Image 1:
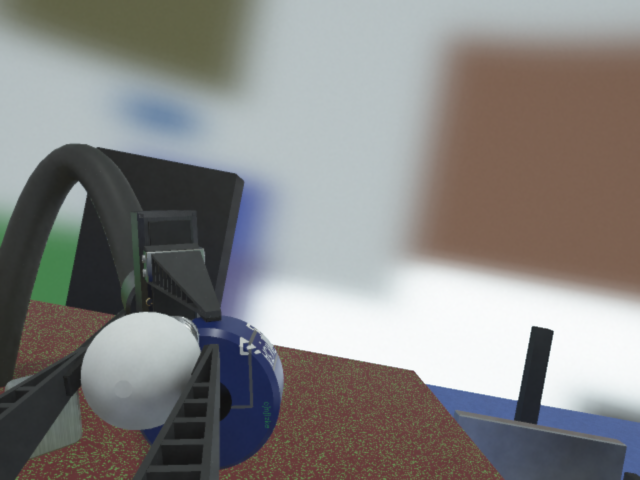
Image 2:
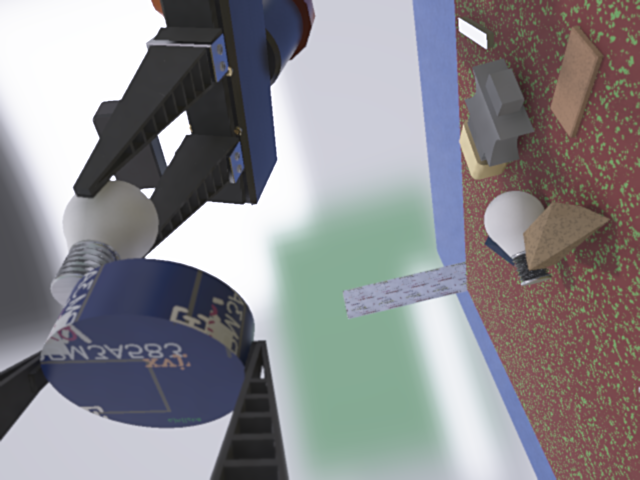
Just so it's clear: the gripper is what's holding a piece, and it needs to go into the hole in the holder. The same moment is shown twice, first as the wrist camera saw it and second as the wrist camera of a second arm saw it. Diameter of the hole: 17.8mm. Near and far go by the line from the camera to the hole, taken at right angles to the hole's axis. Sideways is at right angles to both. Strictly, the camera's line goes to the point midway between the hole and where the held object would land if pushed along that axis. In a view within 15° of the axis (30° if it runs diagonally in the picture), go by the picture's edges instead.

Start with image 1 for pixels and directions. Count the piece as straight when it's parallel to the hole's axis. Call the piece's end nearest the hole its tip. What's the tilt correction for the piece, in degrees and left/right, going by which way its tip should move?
2° right
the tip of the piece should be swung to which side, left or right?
right
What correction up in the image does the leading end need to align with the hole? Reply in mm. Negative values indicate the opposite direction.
-25.7
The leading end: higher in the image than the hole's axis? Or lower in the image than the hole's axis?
Higher
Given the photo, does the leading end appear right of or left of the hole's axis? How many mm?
10.4 mm left
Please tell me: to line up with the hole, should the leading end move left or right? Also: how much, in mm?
10.4 mm right
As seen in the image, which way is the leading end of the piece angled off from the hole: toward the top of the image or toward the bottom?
bottom
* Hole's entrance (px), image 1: (208, 401)
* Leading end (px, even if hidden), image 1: (177, 337)
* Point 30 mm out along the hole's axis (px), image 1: (187, 441)
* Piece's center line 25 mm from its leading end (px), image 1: (156, 357)
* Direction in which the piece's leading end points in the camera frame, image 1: [-0.05, -0.04, 1.00]
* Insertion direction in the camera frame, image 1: [-0.01, -0.09, 1.00]
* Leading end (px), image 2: (78, 294)
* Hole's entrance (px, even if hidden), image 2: (166, 320)
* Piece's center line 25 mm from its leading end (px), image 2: (102, 244)
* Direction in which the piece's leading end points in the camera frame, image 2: [0.06, 0.63, -0.77]
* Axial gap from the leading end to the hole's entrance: 2.9 mm
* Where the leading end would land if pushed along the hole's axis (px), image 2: (74, 301)
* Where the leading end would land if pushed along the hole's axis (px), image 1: (179, 335)
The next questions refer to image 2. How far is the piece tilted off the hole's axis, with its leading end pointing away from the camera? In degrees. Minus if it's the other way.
-3
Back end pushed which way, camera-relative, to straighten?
Toward the camera.
